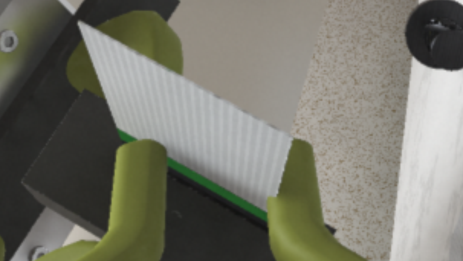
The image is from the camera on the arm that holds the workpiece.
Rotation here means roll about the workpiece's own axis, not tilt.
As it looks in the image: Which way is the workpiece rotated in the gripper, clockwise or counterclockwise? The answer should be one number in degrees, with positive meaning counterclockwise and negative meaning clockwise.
-31

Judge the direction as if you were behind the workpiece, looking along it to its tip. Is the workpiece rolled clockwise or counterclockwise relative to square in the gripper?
Clockwise
